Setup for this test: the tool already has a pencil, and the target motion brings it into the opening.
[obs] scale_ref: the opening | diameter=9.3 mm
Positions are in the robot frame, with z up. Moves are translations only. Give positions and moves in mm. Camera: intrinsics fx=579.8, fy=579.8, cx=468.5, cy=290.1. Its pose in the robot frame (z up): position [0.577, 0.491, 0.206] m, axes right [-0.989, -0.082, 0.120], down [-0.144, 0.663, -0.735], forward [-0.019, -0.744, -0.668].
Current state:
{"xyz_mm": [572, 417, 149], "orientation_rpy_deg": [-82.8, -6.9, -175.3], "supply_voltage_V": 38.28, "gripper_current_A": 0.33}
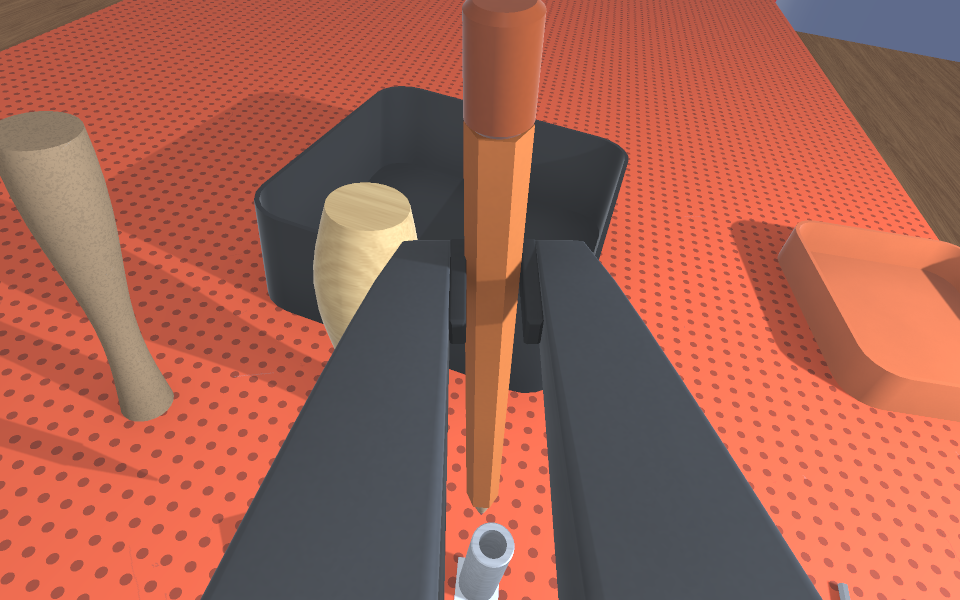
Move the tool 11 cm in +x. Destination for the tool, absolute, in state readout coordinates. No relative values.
[682, 417, 149]
